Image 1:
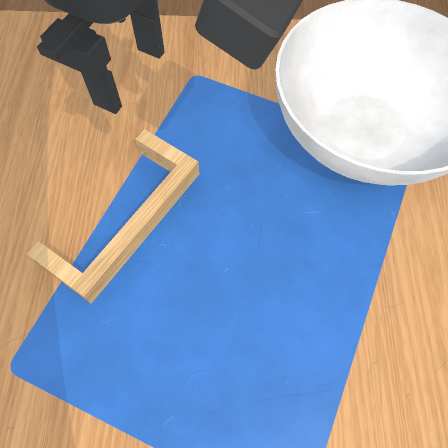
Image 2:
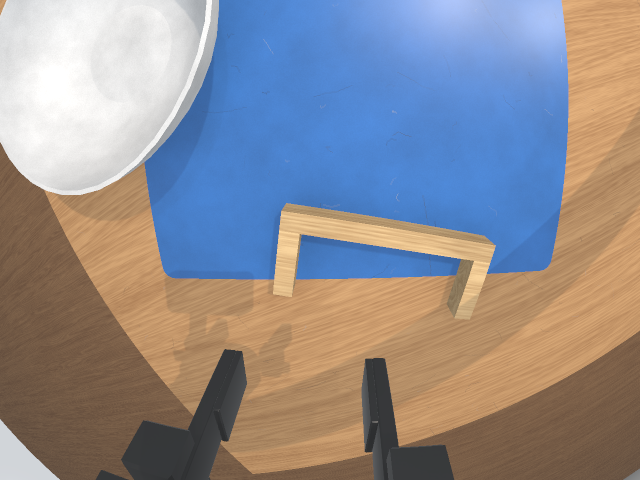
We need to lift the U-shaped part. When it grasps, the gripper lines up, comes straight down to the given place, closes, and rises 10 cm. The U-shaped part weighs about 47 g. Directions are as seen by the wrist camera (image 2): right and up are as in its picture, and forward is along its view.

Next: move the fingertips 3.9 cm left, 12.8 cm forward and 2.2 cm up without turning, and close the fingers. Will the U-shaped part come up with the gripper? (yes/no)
no
